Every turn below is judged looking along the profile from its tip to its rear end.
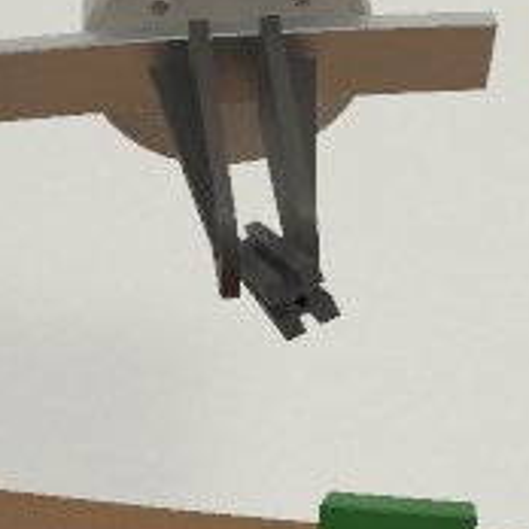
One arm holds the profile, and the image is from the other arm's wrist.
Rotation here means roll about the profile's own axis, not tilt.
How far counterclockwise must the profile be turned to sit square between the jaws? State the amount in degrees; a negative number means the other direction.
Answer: -21
